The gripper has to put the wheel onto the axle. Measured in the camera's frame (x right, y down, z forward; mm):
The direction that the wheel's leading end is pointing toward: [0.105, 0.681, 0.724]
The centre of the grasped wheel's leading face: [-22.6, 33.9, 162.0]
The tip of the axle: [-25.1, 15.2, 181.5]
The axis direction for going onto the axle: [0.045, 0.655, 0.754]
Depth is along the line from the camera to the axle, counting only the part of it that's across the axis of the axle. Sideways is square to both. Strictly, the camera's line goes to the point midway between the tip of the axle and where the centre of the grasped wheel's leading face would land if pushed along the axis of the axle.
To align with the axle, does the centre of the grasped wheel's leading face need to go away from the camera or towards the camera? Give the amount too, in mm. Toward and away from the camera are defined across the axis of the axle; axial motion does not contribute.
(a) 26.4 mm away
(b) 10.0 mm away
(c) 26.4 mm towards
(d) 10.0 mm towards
a
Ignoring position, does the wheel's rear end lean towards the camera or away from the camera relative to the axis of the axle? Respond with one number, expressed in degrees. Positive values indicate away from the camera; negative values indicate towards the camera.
3.2
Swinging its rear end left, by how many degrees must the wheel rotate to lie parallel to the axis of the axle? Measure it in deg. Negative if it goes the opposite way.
-2.5
